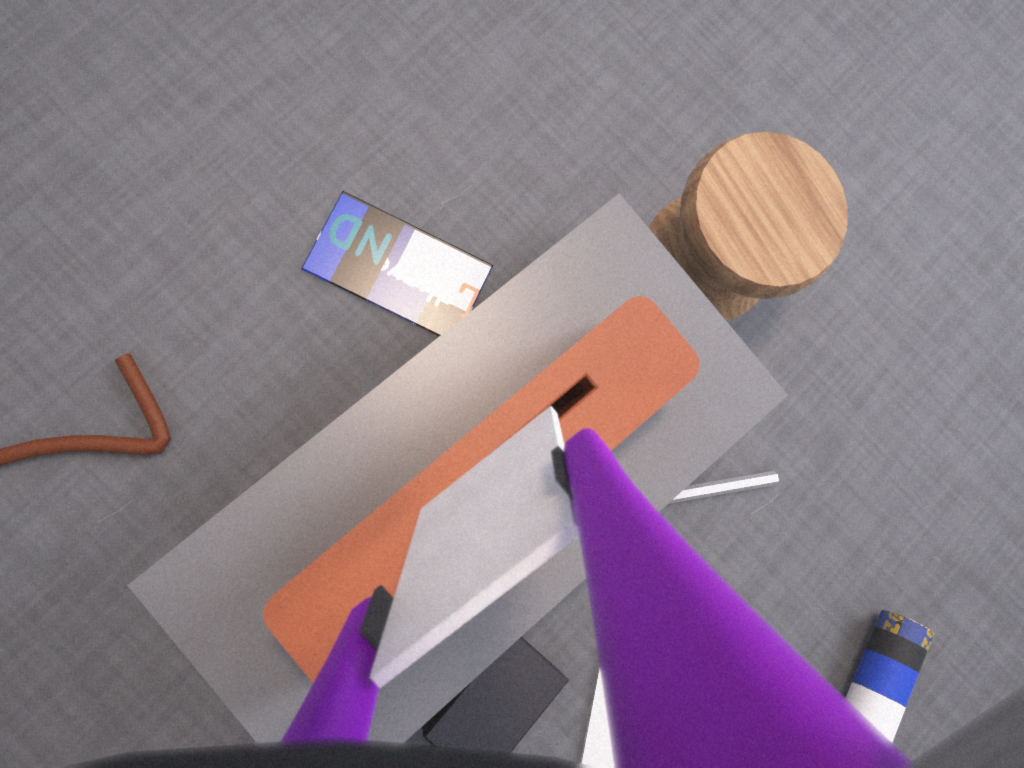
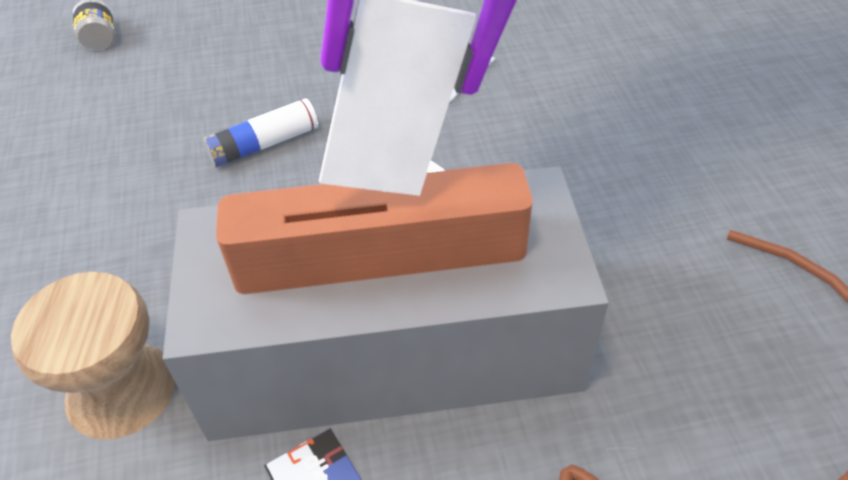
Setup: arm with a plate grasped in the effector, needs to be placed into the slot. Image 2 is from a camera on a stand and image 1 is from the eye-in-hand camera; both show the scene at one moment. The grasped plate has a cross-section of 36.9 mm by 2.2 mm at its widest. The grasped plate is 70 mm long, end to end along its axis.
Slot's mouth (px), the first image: x=531, y=431
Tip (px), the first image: x=488, y=461
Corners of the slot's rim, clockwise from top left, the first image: x=464, y=478, x=586, y=375, x=595, y=387, x=474, y=490
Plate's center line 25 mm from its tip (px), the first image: x=484, y=498
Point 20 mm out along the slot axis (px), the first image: x=546, y=425
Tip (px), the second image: x=370, y=188
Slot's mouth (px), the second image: x=336, y=212
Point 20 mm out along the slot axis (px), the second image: x=329, y=174
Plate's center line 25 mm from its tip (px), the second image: x=386, y=129
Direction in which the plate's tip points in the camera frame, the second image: [-0.26, 0.77, 0.59]
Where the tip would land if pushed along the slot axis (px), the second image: x=373, y=211
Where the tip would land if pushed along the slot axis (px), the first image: x=482, y=463
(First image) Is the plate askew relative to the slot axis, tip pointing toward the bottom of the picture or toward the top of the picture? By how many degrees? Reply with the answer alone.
19 degrees up
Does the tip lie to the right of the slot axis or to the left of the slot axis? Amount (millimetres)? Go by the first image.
11.6 mm left
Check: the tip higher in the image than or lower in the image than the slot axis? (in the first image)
Lower
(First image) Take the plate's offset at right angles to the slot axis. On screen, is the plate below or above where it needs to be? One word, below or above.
below
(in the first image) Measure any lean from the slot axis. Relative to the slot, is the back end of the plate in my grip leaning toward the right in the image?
No
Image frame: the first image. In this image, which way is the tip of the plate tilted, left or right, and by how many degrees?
Right, 7 degrees
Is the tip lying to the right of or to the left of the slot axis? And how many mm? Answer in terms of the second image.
13.6 mm right
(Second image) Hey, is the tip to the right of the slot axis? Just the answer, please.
Yes
